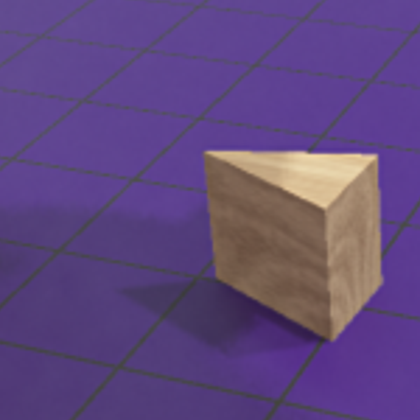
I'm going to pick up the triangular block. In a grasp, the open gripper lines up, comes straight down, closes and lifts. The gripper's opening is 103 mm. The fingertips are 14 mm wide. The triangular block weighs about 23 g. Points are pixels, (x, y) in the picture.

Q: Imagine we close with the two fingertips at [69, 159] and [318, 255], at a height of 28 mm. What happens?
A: A finger hits the triangular block on the way in.
